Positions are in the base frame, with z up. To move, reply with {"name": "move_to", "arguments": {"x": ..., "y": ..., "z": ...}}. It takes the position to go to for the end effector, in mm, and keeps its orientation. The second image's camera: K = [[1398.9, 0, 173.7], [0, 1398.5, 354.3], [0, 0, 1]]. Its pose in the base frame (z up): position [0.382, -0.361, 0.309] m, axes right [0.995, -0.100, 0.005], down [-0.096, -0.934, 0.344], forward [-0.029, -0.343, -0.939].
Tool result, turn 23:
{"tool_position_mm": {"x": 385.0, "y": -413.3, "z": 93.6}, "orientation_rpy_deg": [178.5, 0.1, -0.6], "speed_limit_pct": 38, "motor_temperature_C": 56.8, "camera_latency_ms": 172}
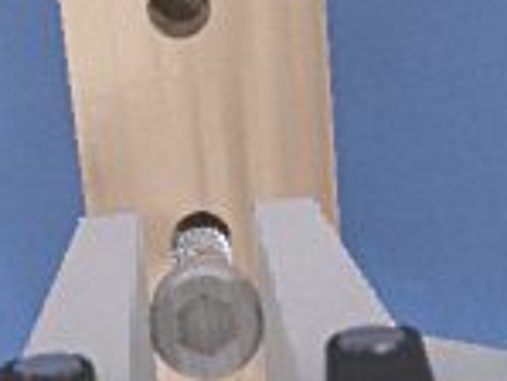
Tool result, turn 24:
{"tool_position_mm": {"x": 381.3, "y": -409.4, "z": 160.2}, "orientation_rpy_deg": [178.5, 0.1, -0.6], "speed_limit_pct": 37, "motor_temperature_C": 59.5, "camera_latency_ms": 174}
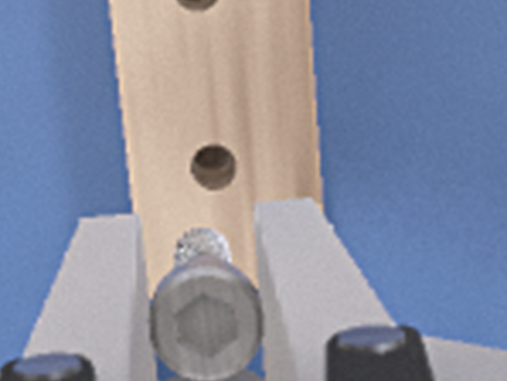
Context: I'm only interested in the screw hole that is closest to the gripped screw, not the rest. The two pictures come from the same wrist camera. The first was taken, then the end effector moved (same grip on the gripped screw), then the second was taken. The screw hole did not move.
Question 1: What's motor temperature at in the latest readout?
59.5 C
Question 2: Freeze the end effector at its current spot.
{"name": "move_to", "arguments": {"x": 381.3, "y": -409.4, "z": 160.2}}
